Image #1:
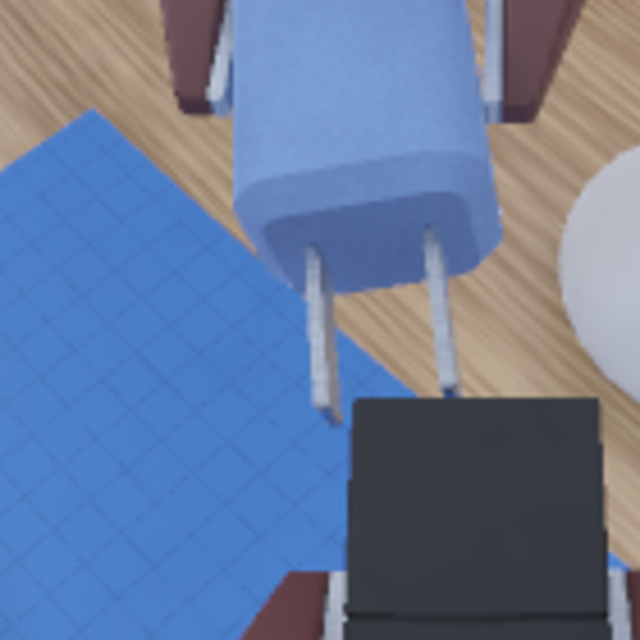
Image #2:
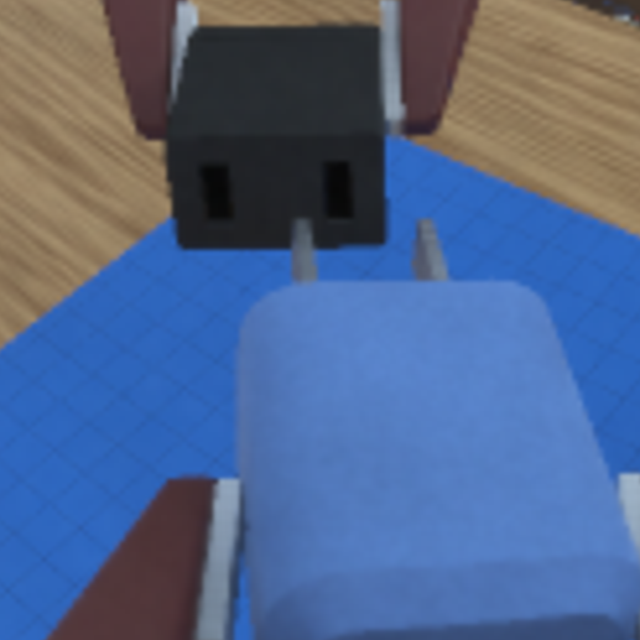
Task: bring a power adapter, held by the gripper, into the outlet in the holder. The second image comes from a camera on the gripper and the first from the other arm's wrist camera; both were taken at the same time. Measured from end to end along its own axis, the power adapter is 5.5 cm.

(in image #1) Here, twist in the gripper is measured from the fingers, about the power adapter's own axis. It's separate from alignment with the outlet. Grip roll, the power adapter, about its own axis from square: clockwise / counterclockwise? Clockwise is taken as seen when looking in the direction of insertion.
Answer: Clockwise
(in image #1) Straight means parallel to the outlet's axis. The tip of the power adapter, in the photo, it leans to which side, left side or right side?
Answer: right
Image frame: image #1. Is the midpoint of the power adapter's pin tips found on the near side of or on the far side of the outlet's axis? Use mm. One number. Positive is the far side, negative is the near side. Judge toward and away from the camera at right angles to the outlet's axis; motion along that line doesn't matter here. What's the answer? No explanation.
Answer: 4.2
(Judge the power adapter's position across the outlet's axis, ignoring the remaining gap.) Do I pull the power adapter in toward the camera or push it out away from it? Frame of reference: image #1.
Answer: Pull it in toward the camera, 4.2 mm.
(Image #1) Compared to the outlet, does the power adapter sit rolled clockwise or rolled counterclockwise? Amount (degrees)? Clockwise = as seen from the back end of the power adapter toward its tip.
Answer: Clockwise, 6.9°
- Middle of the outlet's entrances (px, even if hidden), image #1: (476, 426)
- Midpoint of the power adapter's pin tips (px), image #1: (390, 410)
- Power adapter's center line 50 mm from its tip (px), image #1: (357, 29)
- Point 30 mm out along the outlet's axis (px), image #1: (475, 166)
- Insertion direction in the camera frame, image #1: [0.01, 0.81, -0.59]
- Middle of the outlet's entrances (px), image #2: (277, 194)
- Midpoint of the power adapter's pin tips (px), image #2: (360, 240)
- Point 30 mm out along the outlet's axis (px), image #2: (259, 398)
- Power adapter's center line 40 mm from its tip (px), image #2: (422, 538)
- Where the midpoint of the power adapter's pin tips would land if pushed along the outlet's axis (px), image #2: (360, 221)
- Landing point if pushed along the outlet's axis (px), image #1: (389, 439)
